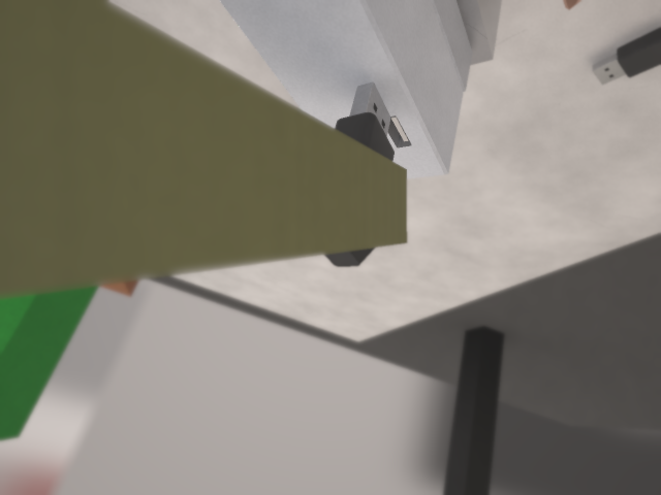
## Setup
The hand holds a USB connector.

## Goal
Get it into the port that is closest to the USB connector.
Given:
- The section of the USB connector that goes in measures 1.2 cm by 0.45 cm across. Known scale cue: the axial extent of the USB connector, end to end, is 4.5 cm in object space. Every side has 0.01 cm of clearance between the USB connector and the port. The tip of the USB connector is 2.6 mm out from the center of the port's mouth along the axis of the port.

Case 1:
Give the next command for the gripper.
Tilt the USB connector's back end 3 deg left and 4 deg to the far side, pivoting on its tip. Shift the USB connector 7.7 mm right and 11.9 mm to the far side. Then push it straight in.

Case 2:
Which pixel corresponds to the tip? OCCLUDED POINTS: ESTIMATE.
[374, 101]

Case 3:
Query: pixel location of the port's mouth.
[396, 132]

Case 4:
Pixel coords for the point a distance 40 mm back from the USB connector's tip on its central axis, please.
[343, 235]

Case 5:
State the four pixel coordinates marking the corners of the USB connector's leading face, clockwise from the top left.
[357, 85], [373, 80], [391, 117], [375, 121]

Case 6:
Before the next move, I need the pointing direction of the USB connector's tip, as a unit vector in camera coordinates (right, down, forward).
[0.21, -0.86, 0.47]

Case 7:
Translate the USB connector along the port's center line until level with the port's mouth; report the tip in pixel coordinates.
[376, 94]

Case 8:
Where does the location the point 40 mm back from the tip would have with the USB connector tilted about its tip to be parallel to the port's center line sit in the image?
[334, 238]

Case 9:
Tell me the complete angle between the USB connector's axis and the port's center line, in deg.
4 deg
